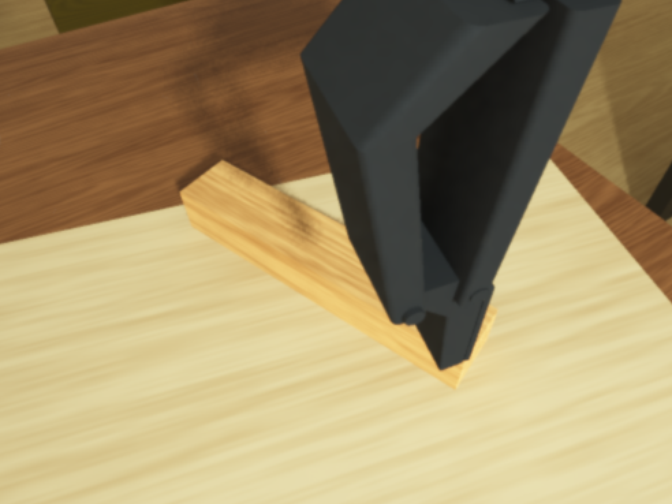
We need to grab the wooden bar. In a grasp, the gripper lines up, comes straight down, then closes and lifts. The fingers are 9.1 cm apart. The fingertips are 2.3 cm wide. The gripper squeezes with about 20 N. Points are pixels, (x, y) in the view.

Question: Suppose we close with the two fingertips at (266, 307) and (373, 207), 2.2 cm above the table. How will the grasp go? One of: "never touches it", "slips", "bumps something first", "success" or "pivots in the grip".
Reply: success
